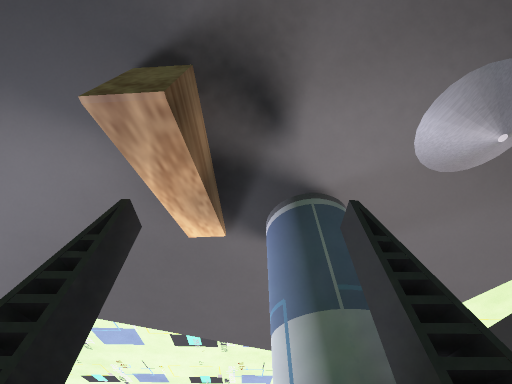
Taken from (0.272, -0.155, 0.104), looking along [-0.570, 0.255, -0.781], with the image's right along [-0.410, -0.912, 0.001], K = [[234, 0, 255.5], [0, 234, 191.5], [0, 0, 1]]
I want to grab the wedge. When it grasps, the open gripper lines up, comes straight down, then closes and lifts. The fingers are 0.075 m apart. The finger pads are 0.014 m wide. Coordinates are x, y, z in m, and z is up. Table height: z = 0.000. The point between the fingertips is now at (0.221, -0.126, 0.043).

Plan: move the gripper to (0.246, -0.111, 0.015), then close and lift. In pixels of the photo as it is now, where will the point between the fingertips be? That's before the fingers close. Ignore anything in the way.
(184, 137)

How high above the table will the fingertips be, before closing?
0.015 m

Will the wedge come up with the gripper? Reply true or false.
true
